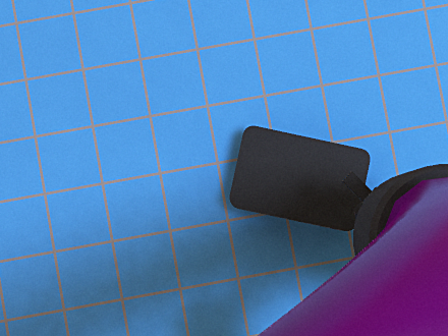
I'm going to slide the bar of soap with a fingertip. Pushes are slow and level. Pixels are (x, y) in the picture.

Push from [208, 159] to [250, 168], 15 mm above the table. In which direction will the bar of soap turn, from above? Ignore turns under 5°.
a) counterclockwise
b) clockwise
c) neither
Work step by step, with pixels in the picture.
In the picture, it goes mostly right.
The center of mass is at [298, 179].
The push's line passes through the center of mass.
Pushing right, through the center of mass, slides it with almost no turn.
Answer: c
